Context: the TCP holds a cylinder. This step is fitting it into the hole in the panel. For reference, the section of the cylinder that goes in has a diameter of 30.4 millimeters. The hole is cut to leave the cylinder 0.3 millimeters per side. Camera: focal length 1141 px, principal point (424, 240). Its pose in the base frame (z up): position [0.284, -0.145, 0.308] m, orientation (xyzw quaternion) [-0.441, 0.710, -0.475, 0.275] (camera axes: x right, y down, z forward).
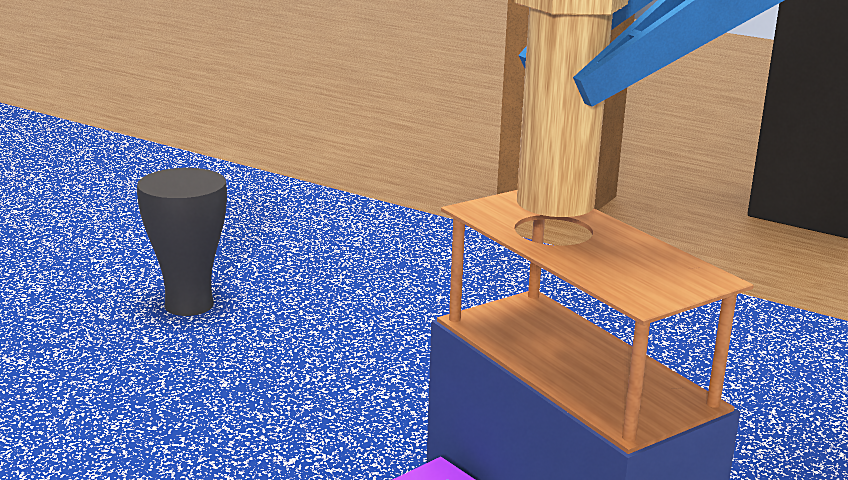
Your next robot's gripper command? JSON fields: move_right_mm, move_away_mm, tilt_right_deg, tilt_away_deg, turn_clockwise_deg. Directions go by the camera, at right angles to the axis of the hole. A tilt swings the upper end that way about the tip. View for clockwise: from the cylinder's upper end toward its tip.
{"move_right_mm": 0.1, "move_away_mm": -0.1, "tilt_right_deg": 0, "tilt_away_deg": 0, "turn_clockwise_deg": 0}
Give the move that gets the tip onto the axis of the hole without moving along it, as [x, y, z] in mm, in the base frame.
[-0.2, 0.0, 0.0]
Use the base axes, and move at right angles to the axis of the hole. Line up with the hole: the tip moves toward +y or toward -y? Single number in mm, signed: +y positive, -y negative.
0
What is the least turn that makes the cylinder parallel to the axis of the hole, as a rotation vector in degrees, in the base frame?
[0, 0, 0]
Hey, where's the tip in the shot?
(555, 202)
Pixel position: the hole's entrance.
(553, 229)
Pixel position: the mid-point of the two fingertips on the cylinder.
(554, 80)
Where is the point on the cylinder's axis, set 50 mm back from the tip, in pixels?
(565, 78)
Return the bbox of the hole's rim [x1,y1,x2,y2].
[514, 215, 593, 245]
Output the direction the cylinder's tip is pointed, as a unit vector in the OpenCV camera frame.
[-0.03, 0.92, 0.40]
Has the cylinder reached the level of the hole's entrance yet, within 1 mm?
no
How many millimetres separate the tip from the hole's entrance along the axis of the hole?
12 mm
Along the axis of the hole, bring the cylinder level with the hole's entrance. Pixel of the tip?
(553, 229)
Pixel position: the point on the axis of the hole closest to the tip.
(555, 202)
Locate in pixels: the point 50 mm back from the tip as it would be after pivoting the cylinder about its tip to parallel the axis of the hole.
(565, 78)
